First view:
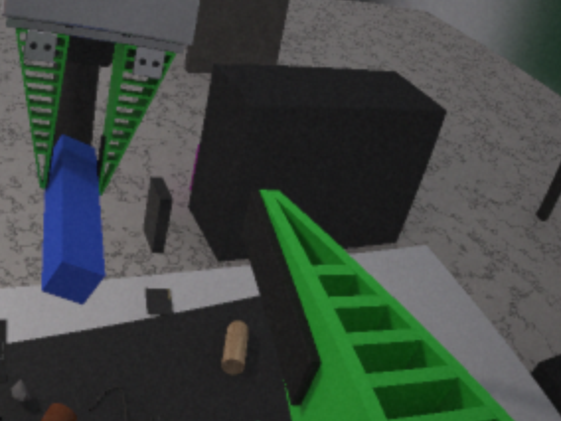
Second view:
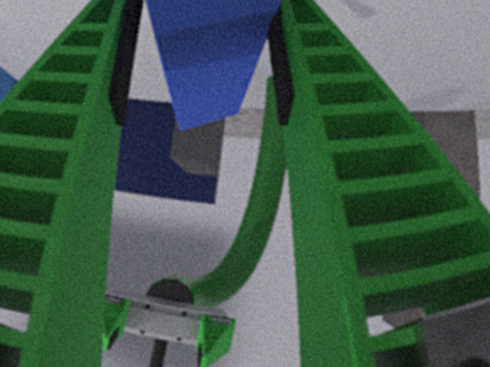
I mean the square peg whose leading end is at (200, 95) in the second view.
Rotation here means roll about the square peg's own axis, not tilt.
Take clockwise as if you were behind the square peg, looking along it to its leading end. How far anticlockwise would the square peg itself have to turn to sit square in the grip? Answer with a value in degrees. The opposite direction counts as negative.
-17
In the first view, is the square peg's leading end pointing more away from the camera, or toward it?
toward
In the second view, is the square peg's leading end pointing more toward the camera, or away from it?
away
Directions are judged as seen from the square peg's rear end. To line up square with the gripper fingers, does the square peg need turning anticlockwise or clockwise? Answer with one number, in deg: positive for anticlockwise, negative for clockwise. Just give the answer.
-17
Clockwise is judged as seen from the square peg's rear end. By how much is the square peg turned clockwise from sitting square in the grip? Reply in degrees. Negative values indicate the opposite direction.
-17
